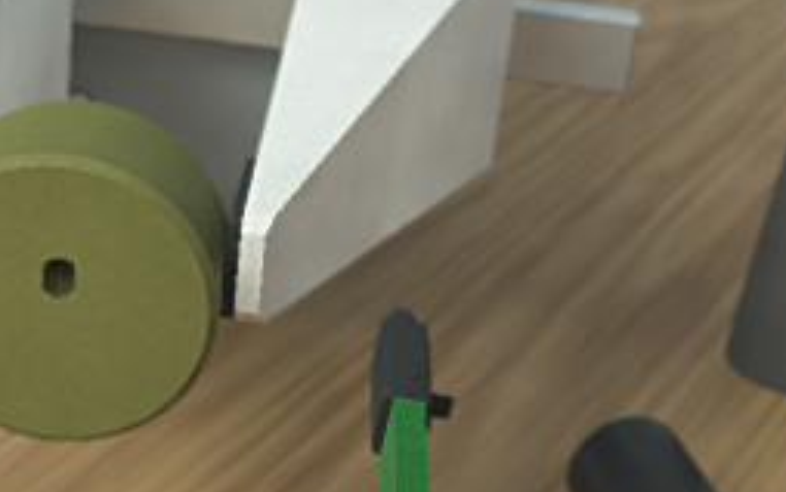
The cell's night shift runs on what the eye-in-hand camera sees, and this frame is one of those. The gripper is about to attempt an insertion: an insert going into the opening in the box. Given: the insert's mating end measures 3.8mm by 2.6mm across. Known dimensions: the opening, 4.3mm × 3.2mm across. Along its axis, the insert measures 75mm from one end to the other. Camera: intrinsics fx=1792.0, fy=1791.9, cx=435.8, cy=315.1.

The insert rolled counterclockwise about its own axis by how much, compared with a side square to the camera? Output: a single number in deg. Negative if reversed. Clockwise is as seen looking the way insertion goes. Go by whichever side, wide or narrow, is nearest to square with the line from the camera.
-14
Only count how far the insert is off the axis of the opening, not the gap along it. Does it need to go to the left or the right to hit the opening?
left
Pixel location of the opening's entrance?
[59, 279]
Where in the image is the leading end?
[399, 320]
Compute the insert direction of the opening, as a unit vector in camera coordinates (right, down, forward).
[-0.03, -0.44, 0.90]
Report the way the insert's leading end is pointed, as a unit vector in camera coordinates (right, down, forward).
[-0.03, -0.44, 0.90]
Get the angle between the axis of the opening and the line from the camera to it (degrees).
27
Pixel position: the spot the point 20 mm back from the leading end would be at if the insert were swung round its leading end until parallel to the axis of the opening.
[401, 420]
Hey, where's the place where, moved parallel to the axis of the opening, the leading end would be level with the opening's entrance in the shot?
[399, 316]
